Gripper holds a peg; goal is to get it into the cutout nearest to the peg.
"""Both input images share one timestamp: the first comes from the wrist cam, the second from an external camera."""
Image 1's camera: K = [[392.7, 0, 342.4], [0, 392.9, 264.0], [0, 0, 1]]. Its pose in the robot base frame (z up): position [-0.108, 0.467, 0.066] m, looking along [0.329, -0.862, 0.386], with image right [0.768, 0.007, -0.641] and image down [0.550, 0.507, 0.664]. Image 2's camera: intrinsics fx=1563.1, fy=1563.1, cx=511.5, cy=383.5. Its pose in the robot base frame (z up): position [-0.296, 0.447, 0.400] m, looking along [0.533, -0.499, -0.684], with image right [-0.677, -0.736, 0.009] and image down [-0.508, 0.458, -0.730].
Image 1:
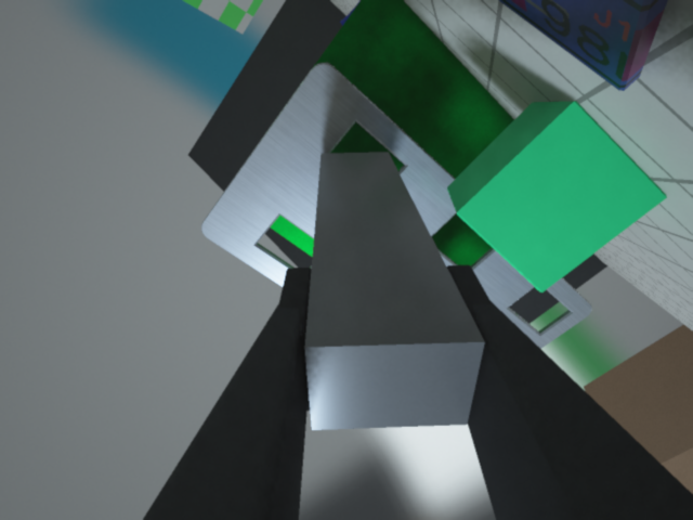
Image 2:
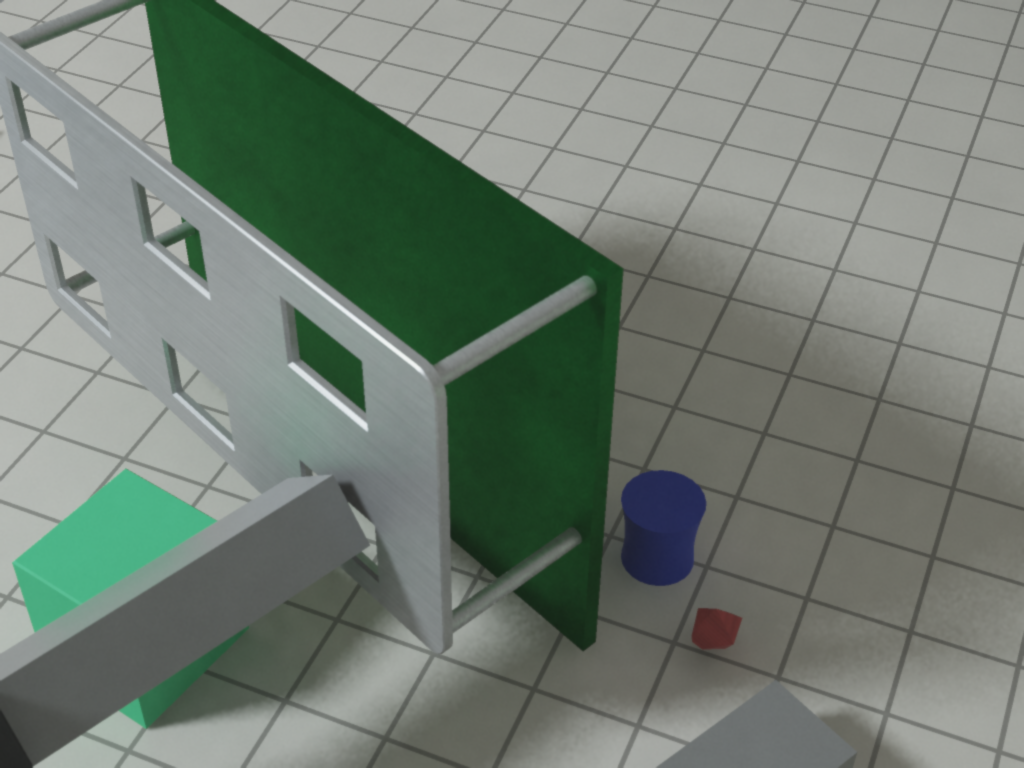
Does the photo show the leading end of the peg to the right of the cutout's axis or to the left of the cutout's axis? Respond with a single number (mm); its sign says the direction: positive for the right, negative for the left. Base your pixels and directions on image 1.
-6
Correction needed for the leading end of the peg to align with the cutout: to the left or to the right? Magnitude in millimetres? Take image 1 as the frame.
Right, 6 mm
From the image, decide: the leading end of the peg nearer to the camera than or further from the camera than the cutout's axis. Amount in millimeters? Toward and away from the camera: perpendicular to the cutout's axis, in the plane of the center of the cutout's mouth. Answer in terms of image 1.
Further, 4 mm
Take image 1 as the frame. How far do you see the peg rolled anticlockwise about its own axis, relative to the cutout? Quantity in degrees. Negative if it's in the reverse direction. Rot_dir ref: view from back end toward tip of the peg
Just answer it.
41
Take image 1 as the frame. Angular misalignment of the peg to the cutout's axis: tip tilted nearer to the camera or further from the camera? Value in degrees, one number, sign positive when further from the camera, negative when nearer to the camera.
0
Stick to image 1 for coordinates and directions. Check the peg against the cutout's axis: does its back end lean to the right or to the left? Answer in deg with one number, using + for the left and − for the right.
-1
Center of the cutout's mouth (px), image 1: (365, 162)
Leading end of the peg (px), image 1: (354, 175)
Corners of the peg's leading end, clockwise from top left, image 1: (320, 153), (388, 152), (386, 196), (322, 198)
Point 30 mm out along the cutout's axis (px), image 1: (370, 184)
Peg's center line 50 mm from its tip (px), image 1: (362, 221)
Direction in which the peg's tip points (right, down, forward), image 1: [-0.03, -0.50, 0.87]
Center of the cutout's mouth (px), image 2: (339, 521)
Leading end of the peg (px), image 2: (328, 510)
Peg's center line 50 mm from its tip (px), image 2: (161, 616)
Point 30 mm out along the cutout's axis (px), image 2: (244, 581)
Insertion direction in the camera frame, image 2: [0.74, -0.46, 0.50]
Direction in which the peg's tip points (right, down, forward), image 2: [0.74, -0.47, 0.48]
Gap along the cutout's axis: 3 mm
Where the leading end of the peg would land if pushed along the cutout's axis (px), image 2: (338, 504)
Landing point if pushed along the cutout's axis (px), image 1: (354, 173)
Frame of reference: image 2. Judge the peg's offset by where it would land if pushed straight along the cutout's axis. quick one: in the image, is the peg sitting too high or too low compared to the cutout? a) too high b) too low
a
